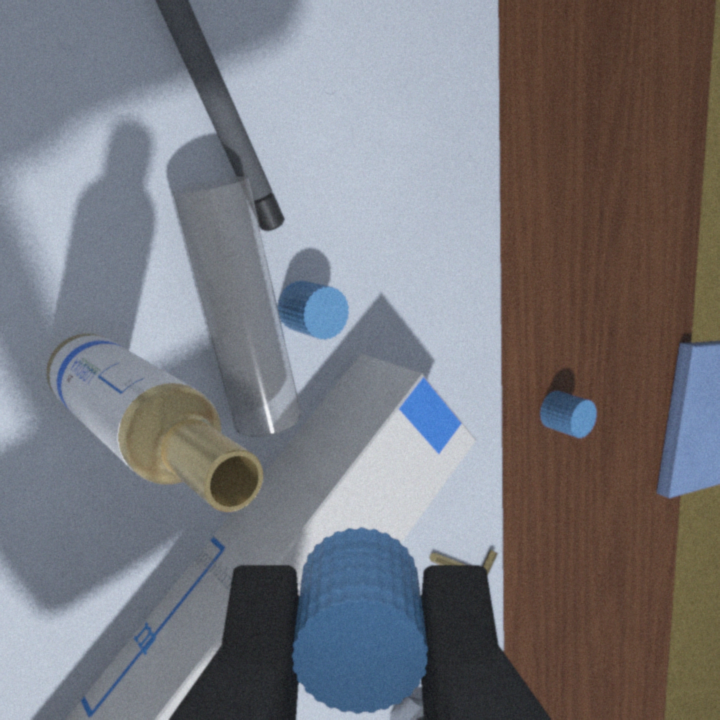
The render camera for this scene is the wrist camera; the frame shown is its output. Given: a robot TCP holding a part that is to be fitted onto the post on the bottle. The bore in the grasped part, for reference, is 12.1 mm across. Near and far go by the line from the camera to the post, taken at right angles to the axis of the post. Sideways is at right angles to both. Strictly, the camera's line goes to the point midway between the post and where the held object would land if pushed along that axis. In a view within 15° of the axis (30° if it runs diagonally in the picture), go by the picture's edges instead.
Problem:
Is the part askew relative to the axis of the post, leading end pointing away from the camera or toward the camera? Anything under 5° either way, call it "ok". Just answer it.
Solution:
away

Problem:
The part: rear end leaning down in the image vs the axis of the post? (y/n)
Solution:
yes

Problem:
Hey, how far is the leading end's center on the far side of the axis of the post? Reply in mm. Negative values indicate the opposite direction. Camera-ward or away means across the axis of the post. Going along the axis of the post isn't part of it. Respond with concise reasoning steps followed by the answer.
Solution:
Leading end at (359, 578), post at (234, 481)
Gap along the axis ≈ 33.5 mm
Pushed straight on, it lands at (246, 493)
Its miss has a component of 16.7 px away from the camera
Scale that way ≈ 4.93 px/mm
Offset = 16.7 / 4.93 = 3.4 mm
So: 3.4

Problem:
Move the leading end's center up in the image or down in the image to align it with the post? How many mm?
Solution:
up, 0.4 mm
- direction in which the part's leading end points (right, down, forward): [0.00, -0.31, 0.95]
